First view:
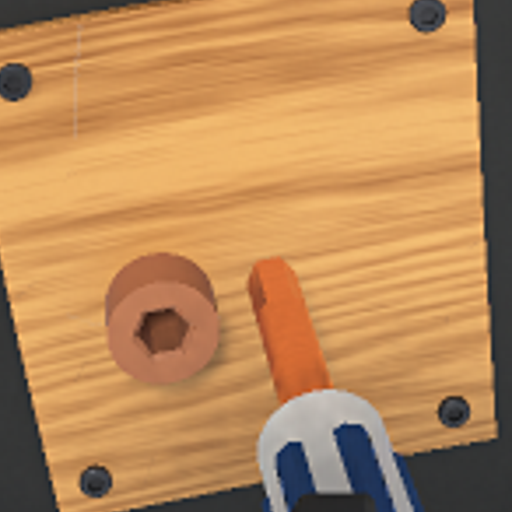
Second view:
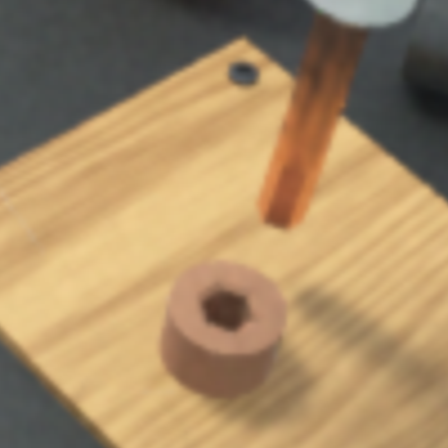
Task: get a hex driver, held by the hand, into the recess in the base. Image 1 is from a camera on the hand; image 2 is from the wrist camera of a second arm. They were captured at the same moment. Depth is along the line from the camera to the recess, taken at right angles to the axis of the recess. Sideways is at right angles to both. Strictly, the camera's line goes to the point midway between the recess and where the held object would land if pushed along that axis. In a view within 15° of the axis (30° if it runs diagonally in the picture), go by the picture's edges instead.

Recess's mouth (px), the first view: (163, 333)
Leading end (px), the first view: (270, 276)
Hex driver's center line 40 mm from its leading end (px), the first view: (330, 473)
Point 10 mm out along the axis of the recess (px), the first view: (169, 375)
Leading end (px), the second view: (279, 214)
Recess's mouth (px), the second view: (228, 306)
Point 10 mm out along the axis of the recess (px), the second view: (244, 245)
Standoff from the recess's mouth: 1.6 mm
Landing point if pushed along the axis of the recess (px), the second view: (276, 224)
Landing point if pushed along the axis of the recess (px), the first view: (269, 270)
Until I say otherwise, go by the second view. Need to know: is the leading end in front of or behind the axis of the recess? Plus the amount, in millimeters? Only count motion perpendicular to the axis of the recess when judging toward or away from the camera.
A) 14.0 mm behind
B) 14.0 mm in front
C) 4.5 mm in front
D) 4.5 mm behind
A
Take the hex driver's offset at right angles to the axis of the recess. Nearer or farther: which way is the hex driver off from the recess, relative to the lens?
Farther
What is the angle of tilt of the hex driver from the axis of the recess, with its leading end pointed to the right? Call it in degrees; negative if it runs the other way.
-2.7
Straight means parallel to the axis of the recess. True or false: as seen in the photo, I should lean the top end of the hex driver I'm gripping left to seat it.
True
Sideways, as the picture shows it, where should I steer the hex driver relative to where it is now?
Further left
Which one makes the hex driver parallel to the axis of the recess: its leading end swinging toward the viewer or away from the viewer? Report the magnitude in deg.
Toward, 0.5 degrees
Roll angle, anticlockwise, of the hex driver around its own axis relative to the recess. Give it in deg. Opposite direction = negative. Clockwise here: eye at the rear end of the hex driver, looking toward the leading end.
1.7
